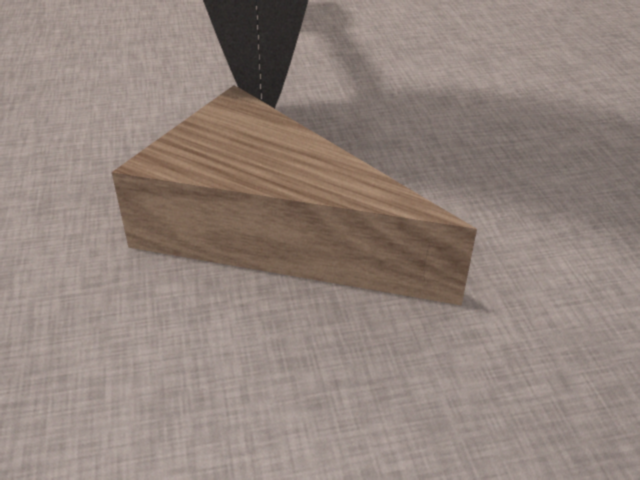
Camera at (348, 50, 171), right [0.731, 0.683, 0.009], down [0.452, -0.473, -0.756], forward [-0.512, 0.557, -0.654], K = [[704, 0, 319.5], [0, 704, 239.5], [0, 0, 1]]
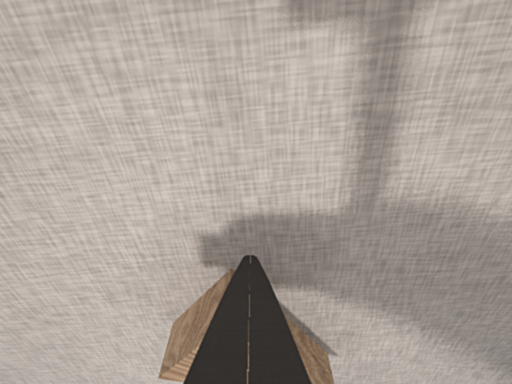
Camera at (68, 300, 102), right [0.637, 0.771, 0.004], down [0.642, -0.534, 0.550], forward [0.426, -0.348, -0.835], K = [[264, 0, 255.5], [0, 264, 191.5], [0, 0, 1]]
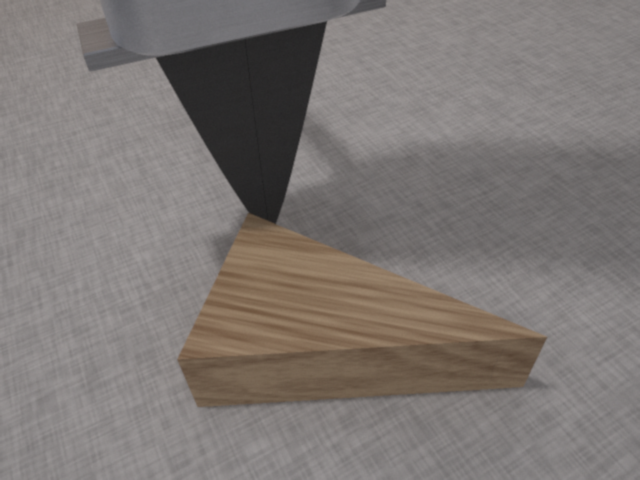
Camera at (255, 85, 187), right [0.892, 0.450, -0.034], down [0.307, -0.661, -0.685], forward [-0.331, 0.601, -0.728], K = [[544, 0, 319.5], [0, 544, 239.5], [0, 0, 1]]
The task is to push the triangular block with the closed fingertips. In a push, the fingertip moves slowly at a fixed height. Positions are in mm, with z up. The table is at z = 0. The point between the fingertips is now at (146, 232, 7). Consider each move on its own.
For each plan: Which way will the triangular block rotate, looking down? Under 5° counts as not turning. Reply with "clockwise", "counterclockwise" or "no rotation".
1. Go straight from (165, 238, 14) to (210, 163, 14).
counterclockwise
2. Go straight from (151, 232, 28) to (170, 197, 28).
counterclockwise
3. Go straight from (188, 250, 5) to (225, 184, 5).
clockwise
